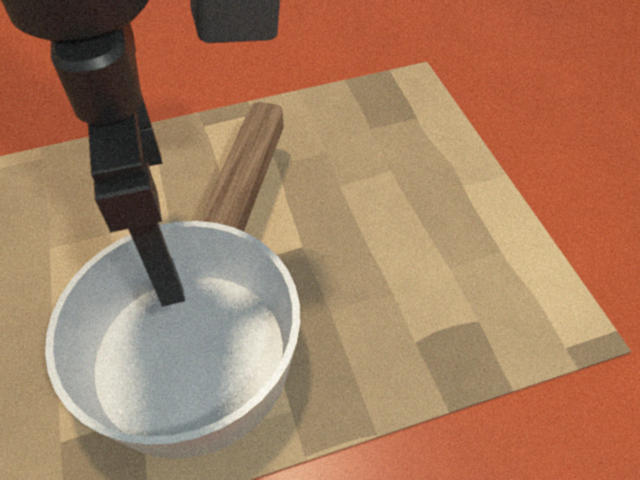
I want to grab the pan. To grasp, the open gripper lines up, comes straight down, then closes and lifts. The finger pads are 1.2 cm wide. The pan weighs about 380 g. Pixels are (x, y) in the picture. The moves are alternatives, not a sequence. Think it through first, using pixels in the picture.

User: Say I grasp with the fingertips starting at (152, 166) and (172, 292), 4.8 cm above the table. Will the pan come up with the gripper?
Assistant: Way in: clear.
Between the pads: nothing. They close 0.4 cm short of it.
Answer: No

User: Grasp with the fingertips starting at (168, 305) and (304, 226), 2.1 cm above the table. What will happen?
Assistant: Way in: clear.
The fingers overlap it by 2.3 cm from their tips.
Width at the pads: 1.4 cm
Once gripped, the pads press on it about 20° from head-on.
Weight: about 380 g
Center of mass: (191, 330), 4.9 cm horizontally from the middle of where it's gripped
That's more twist than the pads can resist.
Answer: It swings in the fingers, since they grip too far from its center of mass.
